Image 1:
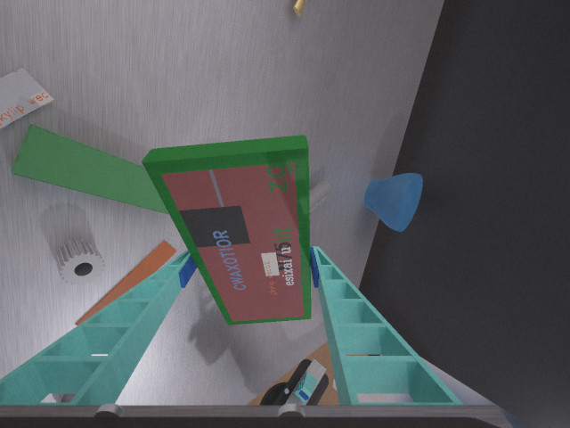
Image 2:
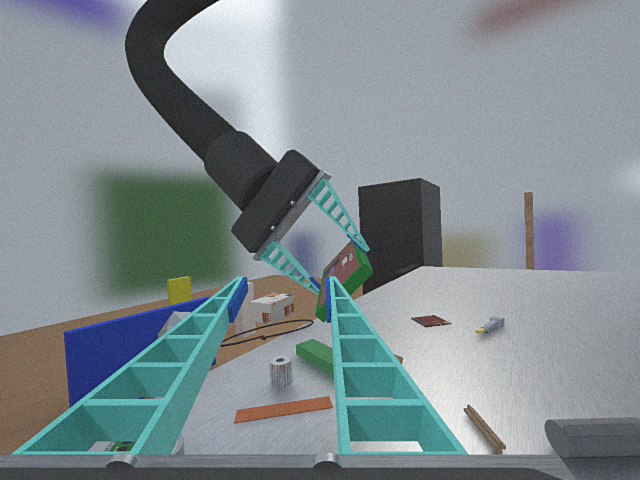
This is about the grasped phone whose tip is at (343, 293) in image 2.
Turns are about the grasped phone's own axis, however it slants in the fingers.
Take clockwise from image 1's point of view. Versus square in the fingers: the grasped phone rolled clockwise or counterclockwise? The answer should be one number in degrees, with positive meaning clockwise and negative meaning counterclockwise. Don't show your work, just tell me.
-2
